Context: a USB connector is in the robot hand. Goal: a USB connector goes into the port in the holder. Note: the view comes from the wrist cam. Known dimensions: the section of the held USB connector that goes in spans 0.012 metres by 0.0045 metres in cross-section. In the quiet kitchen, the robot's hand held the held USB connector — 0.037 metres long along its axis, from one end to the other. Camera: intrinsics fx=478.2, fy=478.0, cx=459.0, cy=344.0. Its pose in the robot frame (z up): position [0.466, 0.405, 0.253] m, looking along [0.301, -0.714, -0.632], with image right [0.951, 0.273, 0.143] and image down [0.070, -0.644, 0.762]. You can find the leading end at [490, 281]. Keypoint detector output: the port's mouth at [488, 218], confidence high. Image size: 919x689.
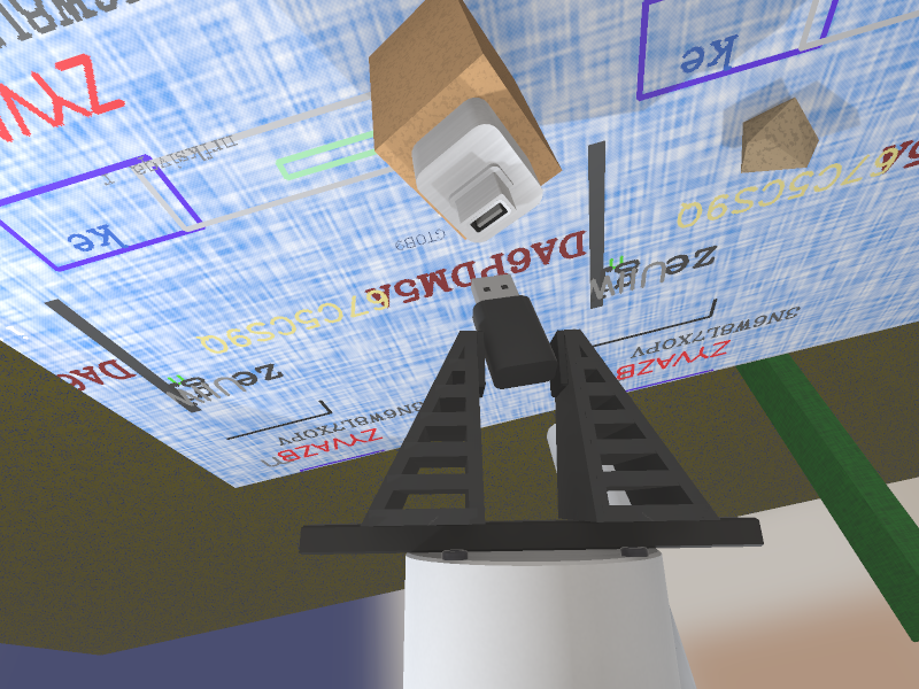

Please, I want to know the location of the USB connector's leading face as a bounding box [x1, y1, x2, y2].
[470, 273, 510, 289]
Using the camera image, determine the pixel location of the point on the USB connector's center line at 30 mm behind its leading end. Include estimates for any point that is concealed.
[518, 355]
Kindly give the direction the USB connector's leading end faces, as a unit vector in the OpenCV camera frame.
[-0.20, -0.72, 0.66]
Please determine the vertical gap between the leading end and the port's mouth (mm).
26.8 mm
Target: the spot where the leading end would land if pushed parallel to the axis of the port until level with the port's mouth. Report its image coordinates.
[475, 227]
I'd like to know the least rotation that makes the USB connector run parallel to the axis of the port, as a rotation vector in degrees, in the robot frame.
[3, -2, 0]
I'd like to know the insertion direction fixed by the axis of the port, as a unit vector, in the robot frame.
[0.00, 0.00, -1.00]
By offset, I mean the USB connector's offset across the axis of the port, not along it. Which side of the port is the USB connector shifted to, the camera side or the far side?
The far side, 2.1 mm.
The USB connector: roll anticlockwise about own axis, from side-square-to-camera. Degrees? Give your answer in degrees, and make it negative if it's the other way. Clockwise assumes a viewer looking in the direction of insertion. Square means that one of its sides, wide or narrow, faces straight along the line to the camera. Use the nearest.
-19
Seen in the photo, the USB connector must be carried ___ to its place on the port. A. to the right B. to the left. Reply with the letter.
A
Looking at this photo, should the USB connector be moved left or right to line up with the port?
It should be moved right.
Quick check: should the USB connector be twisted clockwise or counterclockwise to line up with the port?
counterclockwise
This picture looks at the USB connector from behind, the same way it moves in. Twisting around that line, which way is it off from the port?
Clockwise.
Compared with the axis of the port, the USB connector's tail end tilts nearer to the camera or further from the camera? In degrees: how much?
nearer, 2°
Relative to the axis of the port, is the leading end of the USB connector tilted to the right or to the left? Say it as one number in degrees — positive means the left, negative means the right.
4
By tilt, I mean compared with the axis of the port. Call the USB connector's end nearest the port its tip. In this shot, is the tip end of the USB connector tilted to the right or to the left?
It's tilted to the left.
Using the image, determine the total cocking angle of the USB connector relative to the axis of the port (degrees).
4°
